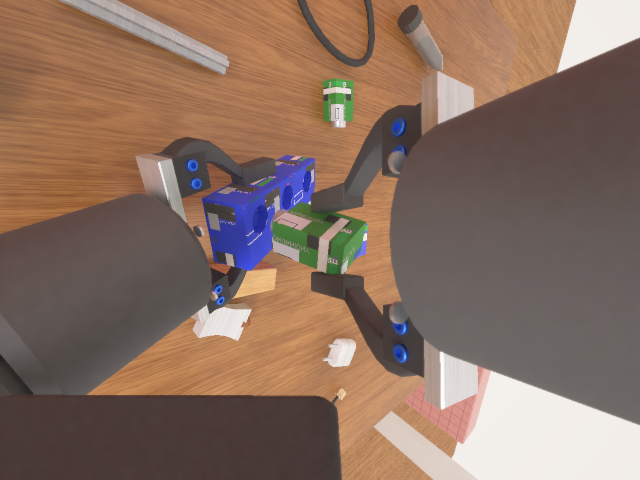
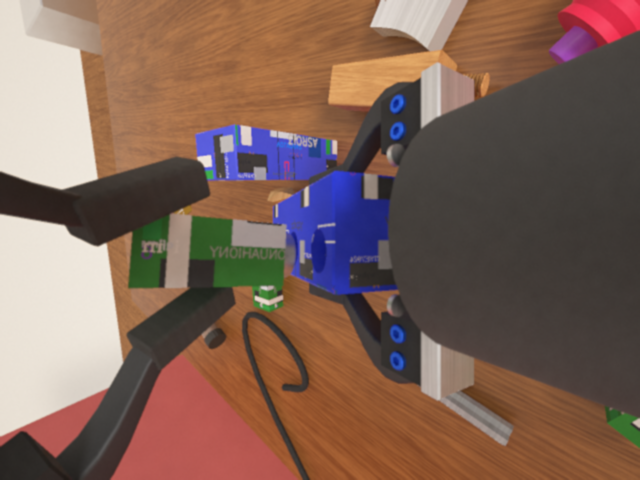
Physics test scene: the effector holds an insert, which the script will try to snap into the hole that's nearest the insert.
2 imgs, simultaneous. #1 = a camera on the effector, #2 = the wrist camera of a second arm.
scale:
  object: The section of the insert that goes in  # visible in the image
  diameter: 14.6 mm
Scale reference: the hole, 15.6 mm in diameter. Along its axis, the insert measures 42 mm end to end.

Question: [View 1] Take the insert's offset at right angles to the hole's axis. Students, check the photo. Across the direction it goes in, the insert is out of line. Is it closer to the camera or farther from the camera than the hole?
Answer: Closer

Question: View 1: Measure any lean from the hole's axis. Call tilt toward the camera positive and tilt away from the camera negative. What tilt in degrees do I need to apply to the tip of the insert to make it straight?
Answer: +6°

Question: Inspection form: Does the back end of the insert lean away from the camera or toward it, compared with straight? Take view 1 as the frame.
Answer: The back end leans 6° toward the camera.

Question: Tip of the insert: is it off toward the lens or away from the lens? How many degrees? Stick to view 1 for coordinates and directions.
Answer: Away from the lens, 6°

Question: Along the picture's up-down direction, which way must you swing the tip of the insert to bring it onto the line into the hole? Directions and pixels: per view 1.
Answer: Downward

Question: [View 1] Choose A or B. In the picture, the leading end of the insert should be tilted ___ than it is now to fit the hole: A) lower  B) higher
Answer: A

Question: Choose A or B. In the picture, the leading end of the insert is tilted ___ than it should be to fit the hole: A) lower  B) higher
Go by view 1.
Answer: B
